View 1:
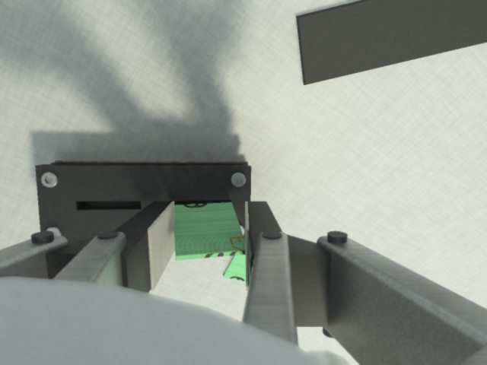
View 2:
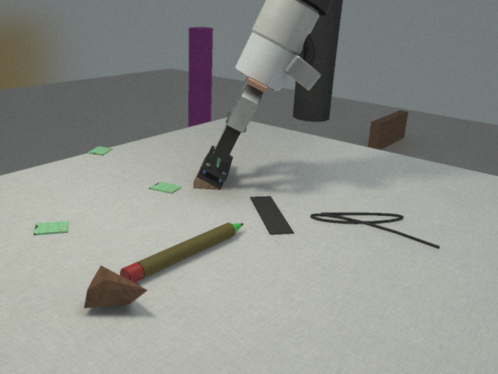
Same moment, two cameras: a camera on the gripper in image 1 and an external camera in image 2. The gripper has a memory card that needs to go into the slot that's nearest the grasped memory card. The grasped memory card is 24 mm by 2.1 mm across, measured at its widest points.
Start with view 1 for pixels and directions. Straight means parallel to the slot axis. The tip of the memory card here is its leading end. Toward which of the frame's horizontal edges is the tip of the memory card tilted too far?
Toward the top edge
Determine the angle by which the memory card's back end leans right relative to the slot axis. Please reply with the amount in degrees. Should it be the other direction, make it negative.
7
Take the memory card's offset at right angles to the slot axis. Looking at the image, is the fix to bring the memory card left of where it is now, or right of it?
The fix is to bring it left.
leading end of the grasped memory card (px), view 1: (202, 205)
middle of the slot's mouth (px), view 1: (200, 204)
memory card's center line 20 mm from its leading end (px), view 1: (208, 234)
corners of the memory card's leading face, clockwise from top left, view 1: (173, 204), (231, 202), (231, 206), (173, 209)
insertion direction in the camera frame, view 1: [-0.09, -0.15, 0.98]
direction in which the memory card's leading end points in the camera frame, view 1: [-0.20, -0.46, 0.86]
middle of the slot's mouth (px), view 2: (217, 165)
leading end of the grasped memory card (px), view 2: (218, 164)
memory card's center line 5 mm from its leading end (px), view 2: (218, 161)
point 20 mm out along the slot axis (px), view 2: (225, 152)
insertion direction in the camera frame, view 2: [-0.49, 0.81, 0.34]
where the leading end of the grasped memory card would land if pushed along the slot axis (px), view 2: (217, 166)
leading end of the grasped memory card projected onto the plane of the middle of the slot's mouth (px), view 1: (202, 204)
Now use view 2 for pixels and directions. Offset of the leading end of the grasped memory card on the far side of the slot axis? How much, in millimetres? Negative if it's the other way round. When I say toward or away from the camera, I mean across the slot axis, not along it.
-1.1
